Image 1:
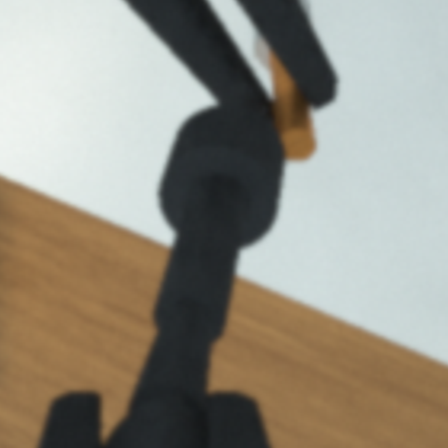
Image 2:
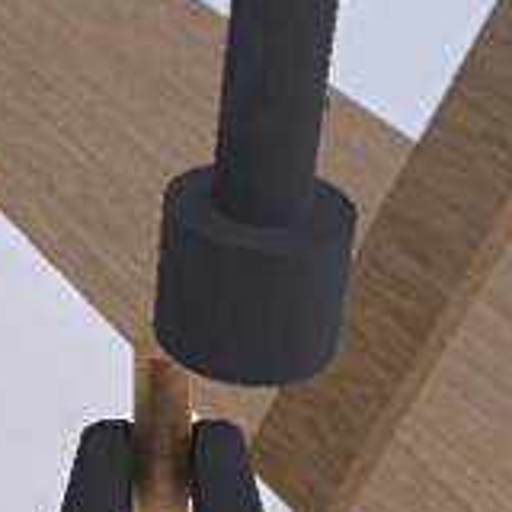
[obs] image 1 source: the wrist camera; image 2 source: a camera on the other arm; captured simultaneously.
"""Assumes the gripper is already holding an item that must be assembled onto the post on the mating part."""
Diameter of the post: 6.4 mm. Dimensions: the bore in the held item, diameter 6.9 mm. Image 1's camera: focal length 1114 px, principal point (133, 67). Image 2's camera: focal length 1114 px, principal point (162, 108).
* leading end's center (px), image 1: (229, 153)
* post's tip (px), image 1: (297, 146)
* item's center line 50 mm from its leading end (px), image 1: (180, 357)
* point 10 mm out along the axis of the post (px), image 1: (301, 180)
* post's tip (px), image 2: (162, 345)
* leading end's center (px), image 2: (244, 333)
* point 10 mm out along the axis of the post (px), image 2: (162, 257)
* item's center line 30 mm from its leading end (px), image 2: (279, 43)
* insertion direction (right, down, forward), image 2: [0.00, 0.97, 0.26]
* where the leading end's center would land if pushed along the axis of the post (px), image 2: (243, 382)
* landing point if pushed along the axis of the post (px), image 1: (228, 136)

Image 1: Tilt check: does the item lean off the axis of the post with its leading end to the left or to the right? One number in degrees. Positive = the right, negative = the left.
7

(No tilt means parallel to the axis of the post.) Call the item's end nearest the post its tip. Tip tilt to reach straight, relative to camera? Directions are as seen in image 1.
4° toward the camera.

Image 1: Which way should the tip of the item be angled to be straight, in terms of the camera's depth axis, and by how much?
Toward the camera, 4°

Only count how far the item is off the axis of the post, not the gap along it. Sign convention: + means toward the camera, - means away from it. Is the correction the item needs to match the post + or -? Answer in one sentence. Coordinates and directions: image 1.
The correction is -.

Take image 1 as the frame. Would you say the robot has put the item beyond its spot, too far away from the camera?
No

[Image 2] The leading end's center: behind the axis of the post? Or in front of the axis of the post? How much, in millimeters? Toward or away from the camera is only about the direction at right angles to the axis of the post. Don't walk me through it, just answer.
in front, 7.7 mm

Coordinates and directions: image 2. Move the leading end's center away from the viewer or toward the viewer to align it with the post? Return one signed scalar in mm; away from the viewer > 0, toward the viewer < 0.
7.7
